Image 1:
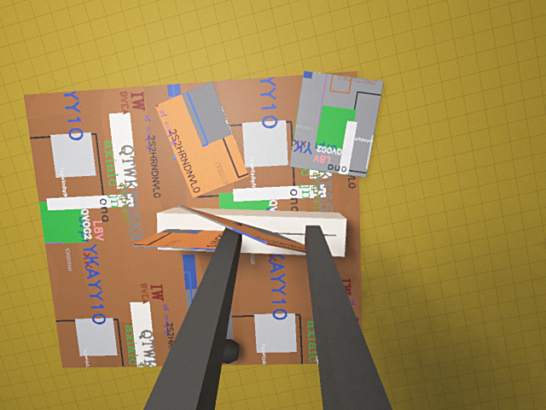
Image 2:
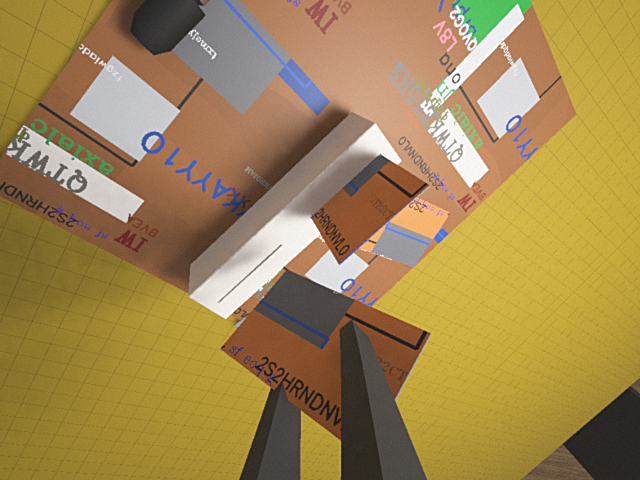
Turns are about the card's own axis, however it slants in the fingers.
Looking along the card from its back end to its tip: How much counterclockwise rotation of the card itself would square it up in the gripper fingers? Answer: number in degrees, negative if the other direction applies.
+21
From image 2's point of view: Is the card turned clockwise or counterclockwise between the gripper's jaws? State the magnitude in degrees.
Clockwise, 21°
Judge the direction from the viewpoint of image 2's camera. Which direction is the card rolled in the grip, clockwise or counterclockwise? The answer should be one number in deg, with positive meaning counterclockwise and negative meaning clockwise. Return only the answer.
-21
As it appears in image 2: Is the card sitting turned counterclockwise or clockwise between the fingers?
Clockwise
